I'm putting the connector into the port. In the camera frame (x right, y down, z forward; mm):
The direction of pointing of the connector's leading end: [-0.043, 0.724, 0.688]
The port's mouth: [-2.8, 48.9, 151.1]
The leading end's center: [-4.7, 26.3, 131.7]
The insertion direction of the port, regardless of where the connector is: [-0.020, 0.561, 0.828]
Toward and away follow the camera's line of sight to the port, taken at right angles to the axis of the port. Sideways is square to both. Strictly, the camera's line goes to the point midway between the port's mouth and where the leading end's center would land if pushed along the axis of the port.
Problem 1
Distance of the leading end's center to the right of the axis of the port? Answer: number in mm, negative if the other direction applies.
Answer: -2.3
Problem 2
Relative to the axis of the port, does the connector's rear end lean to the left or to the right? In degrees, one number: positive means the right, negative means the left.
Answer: 2
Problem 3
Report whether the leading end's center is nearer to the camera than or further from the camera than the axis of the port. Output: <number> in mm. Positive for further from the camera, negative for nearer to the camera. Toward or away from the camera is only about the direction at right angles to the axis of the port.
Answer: 7.9
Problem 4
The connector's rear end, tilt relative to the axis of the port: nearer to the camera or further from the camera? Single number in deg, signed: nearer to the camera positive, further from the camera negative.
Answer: -12
